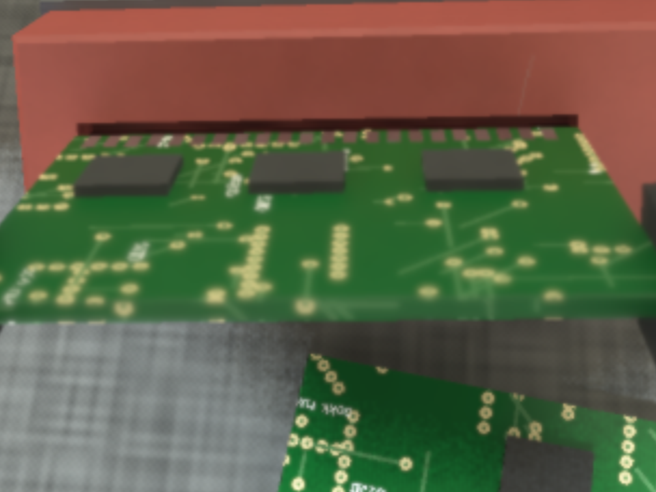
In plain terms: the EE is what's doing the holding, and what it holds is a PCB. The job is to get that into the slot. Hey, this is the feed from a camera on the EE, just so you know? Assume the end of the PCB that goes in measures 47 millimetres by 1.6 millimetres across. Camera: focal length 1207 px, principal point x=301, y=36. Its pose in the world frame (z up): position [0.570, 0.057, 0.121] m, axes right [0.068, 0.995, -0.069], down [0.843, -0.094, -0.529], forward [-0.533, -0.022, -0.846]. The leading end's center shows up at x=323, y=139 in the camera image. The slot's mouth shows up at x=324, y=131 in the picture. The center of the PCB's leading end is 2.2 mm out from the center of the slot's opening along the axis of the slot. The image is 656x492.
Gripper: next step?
It's lined up and straight, so push it straight in.

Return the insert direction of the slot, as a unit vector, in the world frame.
[-0.68, 0.06, -0.73]

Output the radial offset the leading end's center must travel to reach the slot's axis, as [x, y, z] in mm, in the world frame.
[-0.1, 0.0, 0.1]

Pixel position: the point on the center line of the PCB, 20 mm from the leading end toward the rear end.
x=314, y=211

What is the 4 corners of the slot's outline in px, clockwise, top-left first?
x=76, y=123, x=578, y=114, x=578, y=139, x=78, y=147

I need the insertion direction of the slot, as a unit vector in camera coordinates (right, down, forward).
[0.06, -0.19, 0.98]

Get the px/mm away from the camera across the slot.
10.1

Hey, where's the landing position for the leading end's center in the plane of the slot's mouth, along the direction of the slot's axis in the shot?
x=324, y=132
